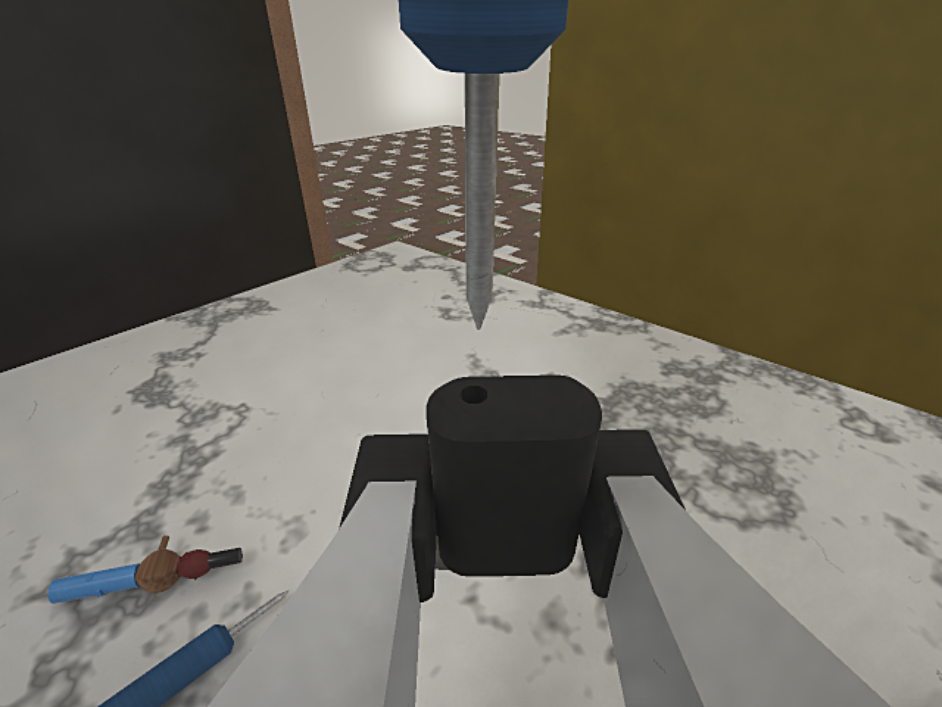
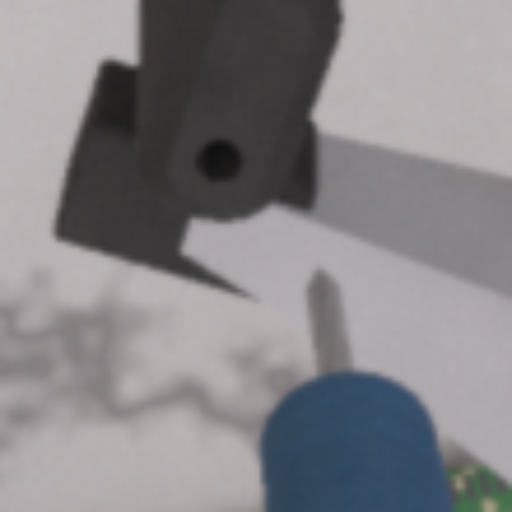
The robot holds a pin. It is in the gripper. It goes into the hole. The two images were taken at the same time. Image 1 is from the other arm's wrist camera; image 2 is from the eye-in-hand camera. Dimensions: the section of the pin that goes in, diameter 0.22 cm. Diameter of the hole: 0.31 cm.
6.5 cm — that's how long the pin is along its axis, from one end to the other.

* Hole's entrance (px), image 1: (473, 394)
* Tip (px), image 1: (478, 328)
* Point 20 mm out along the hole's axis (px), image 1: (471, 222)
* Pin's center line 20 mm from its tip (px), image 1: (482, 63)
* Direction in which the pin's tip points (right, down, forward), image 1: [0.00, 0.79, 0.62]
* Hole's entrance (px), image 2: (219, 161)
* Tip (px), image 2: (318, 268)
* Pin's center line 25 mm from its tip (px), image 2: (353, 478)
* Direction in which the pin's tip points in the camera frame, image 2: [-0.02, -0.45, 0.89]
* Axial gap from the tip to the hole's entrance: 12.8 mm
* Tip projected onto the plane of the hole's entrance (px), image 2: (307, 179)
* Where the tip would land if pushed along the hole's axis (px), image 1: (479, 432)
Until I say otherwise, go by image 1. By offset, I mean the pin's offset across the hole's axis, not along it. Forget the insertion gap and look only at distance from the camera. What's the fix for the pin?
Move it away from the camera.
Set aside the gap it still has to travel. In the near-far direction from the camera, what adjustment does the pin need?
Move it farther from the camera.
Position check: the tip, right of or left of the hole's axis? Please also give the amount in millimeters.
Right, 0.5 mm
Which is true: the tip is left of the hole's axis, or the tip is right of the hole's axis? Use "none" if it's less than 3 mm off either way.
none
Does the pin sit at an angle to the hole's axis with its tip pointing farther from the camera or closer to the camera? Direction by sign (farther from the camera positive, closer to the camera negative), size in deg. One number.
+1
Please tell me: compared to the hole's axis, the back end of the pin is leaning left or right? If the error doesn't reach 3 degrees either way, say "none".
none
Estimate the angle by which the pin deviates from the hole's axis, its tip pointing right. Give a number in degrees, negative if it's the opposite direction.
-1
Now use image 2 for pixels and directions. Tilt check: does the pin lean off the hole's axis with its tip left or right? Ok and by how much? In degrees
Left, 1 degree
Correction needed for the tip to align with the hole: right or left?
Left
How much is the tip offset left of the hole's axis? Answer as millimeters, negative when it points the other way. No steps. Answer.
-5.7
